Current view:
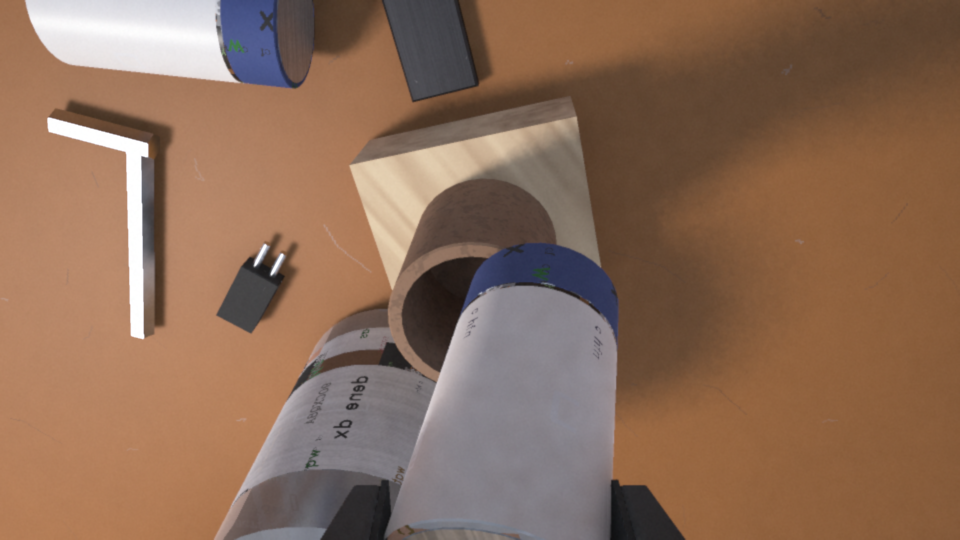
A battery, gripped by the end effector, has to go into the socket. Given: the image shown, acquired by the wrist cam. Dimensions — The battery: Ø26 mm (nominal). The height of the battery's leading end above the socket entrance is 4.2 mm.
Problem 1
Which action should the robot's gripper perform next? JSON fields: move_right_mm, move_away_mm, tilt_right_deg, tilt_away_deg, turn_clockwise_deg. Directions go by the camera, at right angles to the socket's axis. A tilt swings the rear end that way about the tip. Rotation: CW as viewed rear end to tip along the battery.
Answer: {"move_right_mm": -12.1, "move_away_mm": 7.8, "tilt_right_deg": 8, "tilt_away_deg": -10, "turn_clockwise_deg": 0}
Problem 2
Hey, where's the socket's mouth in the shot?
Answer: (475, 323)
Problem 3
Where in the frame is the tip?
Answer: (542, 302)
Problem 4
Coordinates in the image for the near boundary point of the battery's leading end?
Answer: (546, 241)
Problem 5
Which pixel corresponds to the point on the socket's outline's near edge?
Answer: (476, 256)
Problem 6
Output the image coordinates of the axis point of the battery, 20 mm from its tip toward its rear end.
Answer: (526, 387)
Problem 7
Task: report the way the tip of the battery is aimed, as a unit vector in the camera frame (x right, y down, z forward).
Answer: [0.20, -0.60, 0.78]
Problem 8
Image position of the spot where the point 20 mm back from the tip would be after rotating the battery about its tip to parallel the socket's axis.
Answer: (546, 372)
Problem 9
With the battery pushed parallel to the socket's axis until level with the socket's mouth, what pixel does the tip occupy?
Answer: (542, 290)
